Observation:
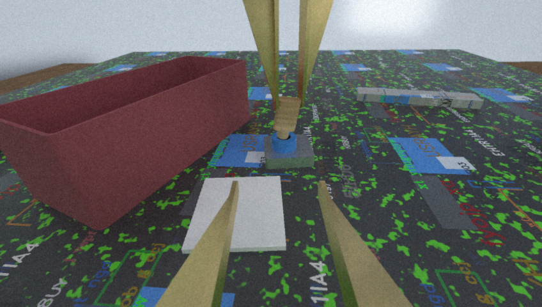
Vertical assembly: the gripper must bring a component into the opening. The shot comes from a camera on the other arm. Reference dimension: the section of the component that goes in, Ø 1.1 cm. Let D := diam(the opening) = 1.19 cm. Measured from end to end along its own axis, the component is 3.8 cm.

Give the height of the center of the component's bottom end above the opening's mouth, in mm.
1 mm
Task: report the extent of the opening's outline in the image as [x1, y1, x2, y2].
[277, 133, 290, 139]
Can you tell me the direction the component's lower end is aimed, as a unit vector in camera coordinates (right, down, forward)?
[-0.12, 0.75, 0.65]
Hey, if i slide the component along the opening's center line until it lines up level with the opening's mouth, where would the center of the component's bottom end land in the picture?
(282, 137)
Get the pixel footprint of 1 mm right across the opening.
1.1
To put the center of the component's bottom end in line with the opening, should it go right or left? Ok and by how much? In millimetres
right, 1 mm
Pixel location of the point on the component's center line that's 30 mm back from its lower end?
(287, 107)
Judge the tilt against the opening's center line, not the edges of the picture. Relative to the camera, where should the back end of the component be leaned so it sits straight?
Away from the camera
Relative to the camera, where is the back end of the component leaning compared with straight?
Toward the camera
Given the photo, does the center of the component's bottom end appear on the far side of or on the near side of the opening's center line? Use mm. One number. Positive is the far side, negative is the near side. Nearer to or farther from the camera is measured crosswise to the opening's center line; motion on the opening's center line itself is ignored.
-1
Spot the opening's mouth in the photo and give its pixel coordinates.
(283, 136)
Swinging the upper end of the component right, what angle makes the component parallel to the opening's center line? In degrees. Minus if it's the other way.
-9
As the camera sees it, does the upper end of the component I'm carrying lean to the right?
Yes
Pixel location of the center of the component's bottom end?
(282, 135)
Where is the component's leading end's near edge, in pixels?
(282, 139)
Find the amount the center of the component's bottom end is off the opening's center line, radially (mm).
2 mm
